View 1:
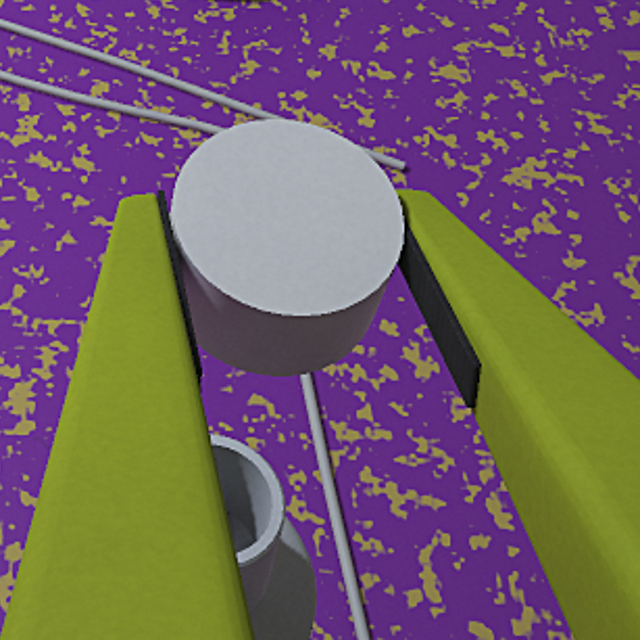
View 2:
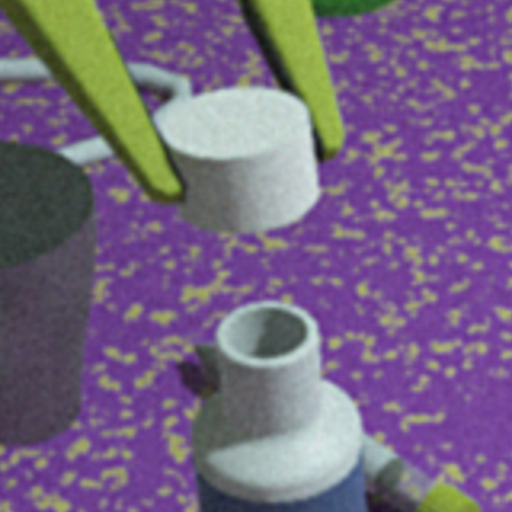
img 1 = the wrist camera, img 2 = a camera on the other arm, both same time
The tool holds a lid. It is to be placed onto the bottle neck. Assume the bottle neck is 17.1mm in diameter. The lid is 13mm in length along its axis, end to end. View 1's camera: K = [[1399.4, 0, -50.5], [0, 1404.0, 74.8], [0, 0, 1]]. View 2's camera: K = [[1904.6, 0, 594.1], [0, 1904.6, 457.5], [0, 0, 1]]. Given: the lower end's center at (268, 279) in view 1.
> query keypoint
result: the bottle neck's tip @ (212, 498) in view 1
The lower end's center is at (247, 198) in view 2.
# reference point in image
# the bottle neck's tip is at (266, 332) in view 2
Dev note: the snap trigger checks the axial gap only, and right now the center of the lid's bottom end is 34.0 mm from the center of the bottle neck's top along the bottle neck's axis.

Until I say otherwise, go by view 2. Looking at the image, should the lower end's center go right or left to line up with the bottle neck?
right

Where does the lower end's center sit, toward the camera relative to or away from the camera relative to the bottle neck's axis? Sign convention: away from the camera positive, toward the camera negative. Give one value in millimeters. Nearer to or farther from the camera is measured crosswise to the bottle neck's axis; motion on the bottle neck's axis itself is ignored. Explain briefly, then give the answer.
View 2: lower end at (247, 198), bottle neck at (266, 332)
View 1: lower end at (268, 279), bottle neck at (212, 498)
Let g be the gap along the axis, d the offset away from view 2's camera, and s the offset to the right in view 2
s ≈ -1.1 mm
In view 2 it looks 21.0 mm out along the axis: 0.77 g + 0.64 d = 21.0
In view 1 it looks 22.7 mm out along the axis: 0.46 g - 0.89 d + 0.08 s = 22.7
Solving: g = 34.0 mm, d = -8.1 mm
Answer: -8.1

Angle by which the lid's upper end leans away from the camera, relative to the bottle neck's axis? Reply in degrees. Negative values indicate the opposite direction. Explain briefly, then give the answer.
If it were straight, the lid would be seen about 54° from end-on
It's seen about 60° from end-on
Its upper end leans 60 - 54 = 6° away from the camera, so its lower end points toward the camera
Answer: 6
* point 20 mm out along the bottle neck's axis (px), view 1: (227, 412)
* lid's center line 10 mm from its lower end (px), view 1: (282, 230)
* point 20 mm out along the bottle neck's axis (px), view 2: (257, 238)
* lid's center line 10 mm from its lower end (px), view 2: (238, 141)
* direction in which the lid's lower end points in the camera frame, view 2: [0.02, 0.78, 0.62]
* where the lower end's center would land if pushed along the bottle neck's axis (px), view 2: (263, 364)
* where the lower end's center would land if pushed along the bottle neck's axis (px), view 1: (237, 441)
